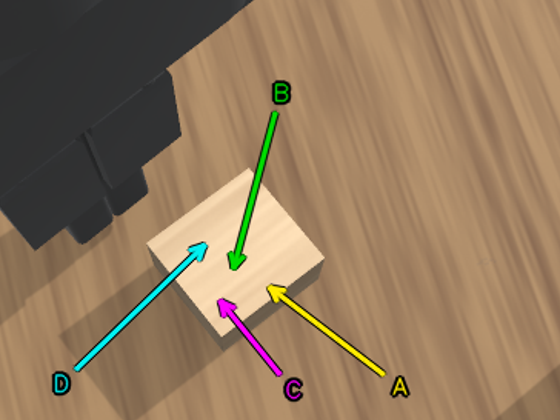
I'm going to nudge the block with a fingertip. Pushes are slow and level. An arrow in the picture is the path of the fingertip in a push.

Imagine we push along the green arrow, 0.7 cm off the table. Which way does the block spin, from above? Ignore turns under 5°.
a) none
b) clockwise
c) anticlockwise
c
